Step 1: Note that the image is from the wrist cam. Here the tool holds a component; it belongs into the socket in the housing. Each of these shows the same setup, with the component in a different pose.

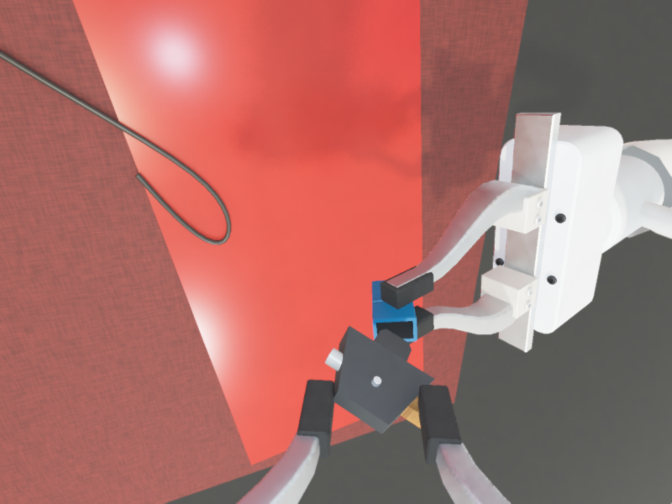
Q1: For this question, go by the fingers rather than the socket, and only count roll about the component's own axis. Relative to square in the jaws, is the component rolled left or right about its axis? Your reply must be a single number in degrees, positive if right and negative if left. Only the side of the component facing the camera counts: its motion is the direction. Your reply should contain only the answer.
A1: 22
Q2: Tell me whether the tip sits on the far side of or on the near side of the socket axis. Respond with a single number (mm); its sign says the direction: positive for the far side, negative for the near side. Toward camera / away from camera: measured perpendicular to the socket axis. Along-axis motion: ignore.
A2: 1.6
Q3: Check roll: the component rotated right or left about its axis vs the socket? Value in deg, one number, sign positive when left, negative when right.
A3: -28
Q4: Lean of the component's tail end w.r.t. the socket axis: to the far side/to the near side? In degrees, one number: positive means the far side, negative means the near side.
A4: 1
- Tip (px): (394, 340)
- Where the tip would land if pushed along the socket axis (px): (394, 334)
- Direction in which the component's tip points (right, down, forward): [0.42, -0.45, 0.79]
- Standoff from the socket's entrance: 3.7 mm

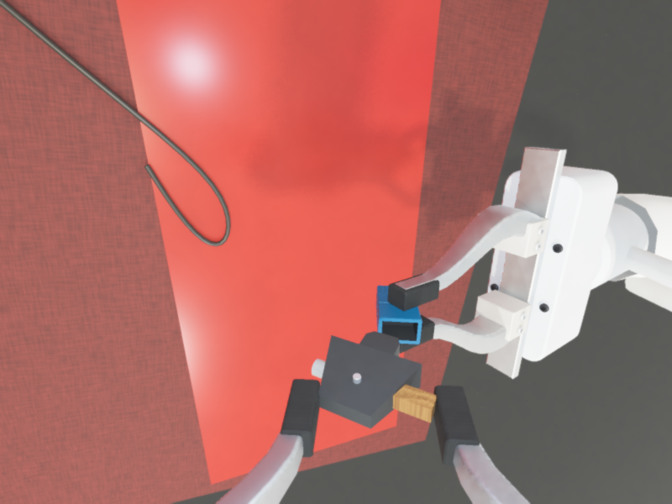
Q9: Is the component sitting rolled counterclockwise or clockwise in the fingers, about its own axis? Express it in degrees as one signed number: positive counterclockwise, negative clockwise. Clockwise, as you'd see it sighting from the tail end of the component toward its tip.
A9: 2
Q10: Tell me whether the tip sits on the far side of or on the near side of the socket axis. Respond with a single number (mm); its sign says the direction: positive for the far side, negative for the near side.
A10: -1.1
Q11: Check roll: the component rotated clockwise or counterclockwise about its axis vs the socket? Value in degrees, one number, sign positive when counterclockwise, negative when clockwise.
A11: 1
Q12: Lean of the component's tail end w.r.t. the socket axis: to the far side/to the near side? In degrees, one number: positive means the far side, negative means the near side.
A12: 6
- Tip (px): (386, 340)
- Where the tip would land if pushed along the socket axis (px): (385, 330)
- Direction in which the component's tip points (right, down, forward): [0.47, -0.45, 0.76]
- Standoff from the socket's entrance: 7.0 mm

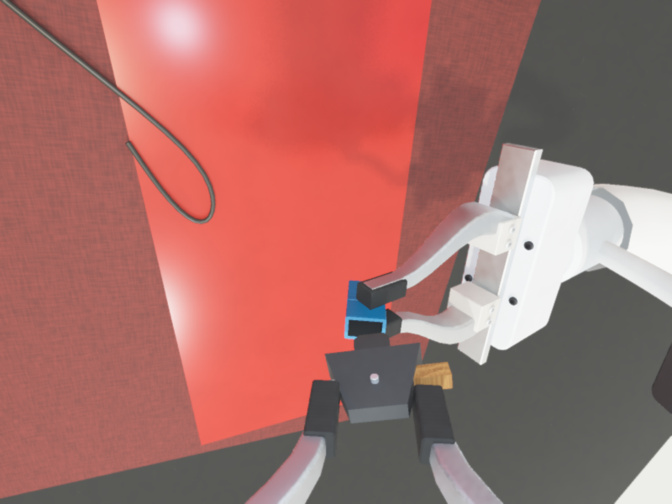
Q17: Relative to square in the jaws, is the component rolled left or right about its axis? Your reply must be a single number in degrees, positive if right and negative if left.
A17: -9
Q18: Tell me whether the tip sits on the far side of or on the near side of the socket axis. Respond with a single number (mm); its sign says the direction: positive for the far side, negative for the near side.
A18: -2.0
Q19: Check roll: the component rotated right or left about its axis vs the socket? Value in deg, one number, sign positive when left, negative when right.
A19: 12
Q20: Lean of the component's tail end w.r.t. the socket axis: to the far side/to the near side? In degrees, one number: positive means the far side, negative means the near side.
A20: 0
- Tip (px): (371, 339)
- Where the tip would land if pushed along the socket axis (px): (371, 325)
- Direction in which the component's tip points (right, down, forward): [0.03, -0.43, 0.90]
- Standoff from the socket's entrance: 9.3 mm

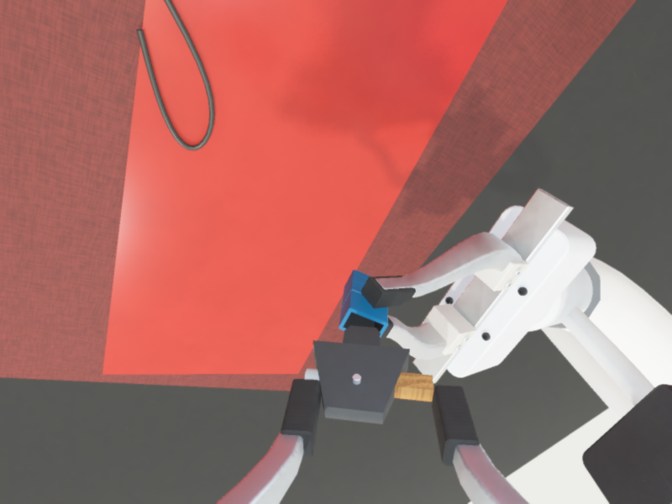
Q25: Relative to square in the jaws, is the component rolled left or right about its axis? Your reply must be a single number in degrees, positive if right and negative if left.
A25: 0
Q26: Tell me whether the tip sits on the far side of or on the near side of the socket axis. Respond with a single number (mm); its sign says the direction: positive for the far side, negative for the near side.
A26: -0.1
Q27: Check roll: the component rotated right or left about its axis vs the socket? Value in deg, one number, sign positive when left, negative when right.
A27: 24
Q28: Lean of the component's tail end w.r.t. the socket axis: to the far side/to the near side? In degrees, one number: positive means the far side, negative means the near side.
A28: 7
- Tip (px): (363, 331)
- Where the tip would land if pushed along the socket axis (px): (363, 326)
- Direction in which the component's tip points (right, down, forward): [0.14, -0.55, 0.82]
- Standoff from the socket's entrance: 3.5 mm

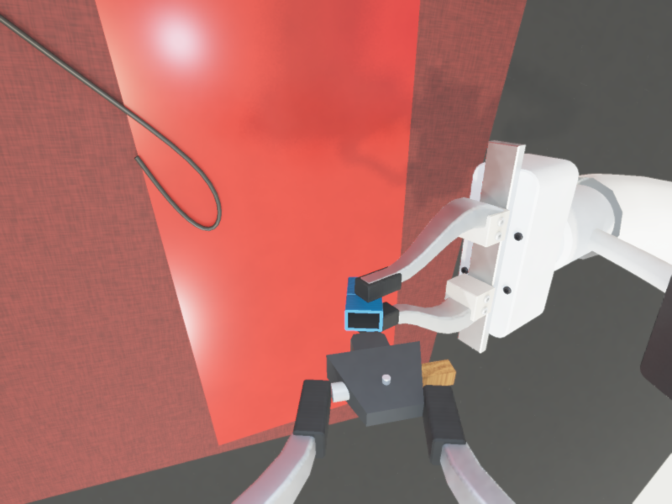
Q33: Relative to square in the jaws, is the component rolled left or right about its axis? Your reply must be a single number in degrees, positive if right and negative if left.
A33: 0
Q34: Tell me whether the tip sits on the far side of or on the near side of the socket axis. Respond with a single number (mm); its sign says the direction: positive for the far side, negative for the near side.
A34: -7.6
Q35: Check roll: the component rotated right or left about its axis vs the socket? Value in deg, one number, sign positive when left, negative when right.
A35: 0
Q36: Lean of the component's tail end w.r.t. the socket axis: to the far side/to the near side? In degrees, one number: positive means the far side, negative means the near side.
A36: 3
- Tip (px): (364, 337)
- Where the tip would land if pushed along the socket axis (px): (365, 306)
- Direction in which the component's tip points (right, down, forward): [-0.20, -0.47, 0.86]
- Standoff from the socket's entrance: 21.7 mm

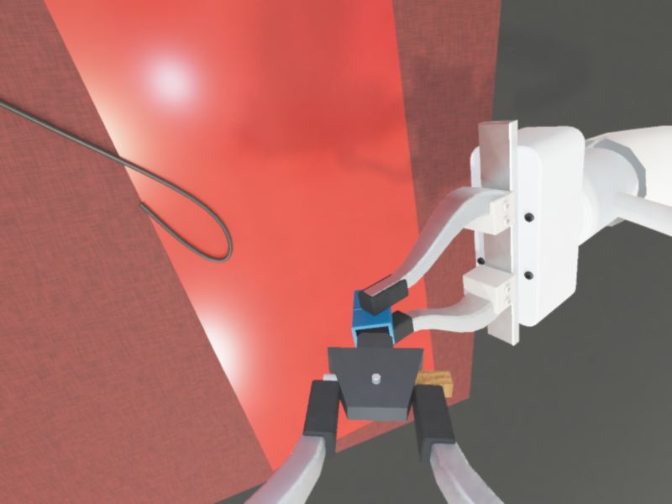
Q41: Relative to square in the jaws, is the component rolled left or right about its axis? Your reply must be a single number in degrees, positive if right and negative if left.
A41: -2
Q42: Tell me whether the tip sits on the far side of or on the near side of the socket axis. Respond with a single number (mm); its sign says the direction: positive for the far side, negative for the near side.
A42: -7.5
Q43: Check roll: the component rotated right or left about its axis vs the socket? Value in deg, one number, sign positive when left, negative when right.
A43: -9
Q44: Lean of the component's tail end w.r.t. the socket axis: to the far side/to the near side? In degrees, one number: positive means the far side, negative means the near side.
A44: 1
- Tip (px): (374, 338)
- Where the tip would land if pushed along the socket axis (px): (374, 321)
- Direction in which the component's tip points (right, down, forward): [0.07, -0.45, 0.89]
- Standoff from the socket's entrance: 11.3 mm

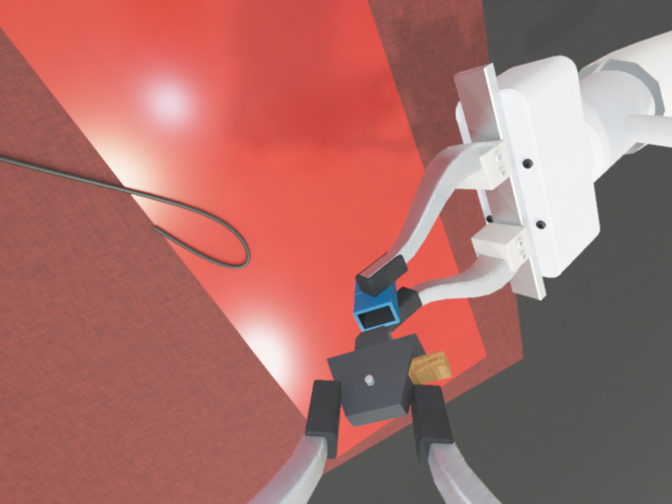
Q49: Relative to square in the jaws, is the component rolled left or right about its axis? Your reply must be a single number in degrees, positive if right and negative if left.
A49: -25
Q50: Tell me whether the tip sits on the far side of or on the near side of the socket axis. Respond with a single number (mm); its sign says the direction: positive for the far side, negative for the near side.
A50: -1.7
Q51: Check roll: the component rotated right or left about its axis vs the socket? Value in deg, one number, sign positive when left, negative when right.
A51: 2
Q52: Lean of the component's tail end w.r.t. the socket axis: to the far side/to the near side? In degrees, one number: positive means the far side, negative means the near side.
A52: 4
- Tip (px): (375, 333)
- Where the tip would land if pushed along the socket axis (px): (375, 314)
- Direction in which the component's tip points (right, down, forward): [0.08, -0.53, 0.84]
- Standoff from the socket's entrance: 11.8 mm

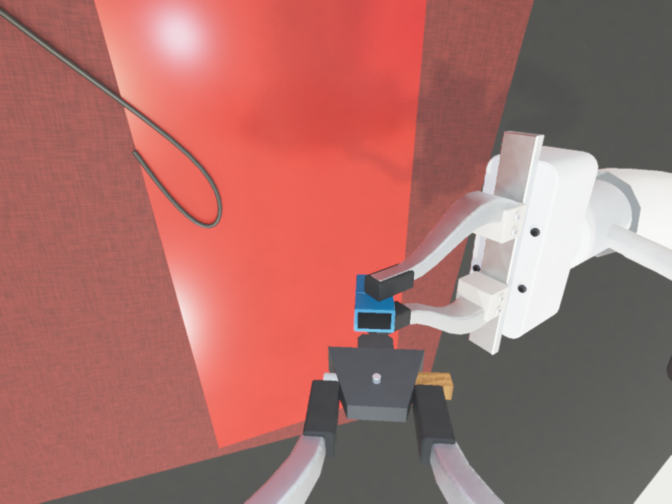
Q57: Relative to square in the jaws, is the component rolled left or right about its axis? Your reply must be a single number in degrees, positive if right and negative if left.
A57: 0
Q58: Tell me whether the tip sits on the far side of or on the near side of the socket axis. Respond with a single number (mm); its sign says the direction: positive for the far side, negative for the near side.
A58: 0.0
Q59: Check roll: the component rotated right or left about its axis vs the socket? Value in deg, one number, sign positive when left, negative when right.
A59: 0
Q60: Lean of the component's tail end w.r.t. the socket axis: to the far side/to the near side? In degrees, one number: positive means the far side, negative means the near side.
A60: 0
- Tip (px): (374, 339)
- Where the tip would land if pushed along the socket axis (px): (374, 321)
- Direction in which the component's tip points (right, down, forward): [0.07, -0.43, 0.90]
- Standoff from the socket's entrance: 12.3 mm
